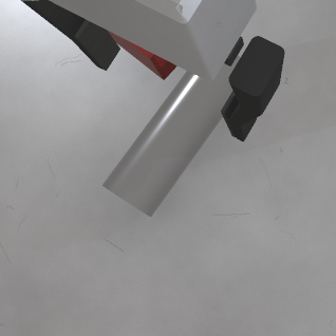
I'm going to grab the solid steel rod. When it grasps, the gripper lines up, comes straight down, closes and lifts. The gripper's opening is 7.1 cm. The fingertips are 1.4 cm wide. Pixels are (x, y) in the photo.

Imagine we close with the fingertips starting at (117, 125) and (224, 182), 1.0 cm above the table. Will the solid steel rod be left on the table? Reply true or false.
false
